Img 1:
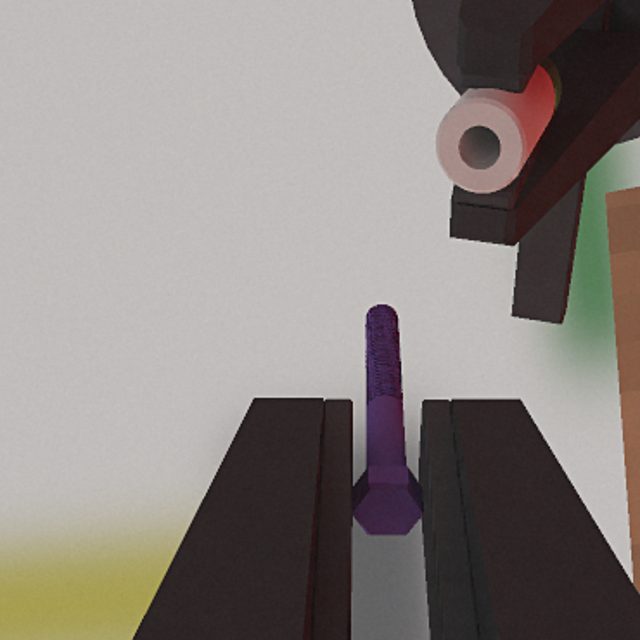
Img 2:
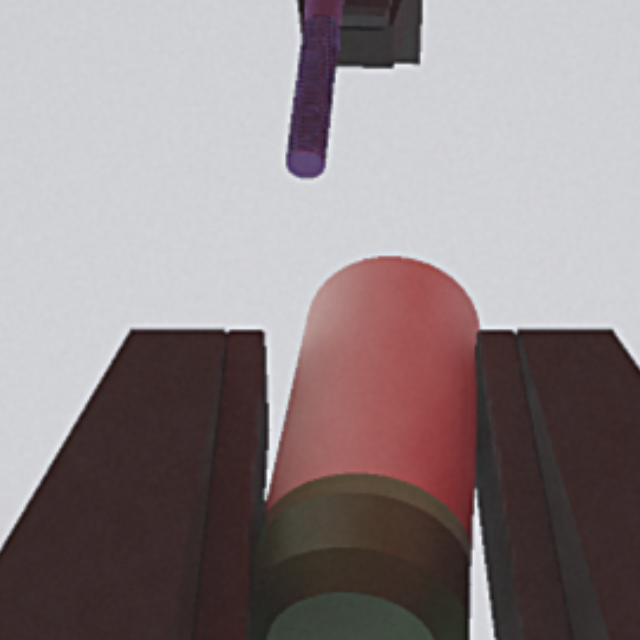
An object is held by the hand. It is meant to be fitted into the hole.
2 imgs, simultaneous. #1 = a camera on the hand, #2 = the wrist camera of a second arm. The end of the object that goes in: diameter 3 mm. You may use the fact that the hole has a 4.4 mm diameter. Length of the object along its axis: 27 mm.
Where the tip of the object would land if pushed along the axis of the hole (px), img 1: x=448, y=219
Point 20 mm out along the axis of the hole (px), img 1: x=428, y=218
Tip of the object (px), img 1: x=381, y=318
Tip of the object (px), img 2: x=305, y=165
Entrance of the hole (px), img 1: x=479, y=148
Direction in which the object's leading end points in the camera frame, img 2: [-0.08, 0.85, -0.52]
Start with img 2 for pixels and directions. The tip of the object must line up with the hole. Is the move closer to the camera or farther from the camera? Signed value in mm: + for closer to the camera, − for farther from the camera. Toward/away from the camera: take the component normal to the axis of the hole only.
4.1
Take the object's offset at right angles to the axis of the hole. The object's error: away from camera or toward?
Away from the camera.
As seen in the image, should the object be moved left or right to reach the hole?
Right
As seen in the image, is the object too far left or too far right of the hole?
Too far left
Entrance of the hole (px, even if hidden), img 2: x=393, y=328
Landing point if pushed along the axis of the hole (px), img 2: x=253, y=359
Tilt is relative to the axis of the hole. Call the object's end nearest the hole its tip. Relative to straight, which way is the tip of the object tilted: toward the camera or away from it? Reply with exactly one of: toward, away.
away
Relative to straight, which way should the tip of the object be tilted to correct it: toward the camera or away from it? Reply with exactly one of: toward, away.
toward
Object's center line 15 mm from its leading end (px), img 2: x=322, y=25
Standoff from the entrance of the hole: 24.1 mm
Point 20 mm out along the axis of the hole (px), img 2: x=414, y=162
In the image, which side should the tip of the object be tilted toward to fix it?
Left
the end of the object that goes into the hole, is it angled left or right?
right
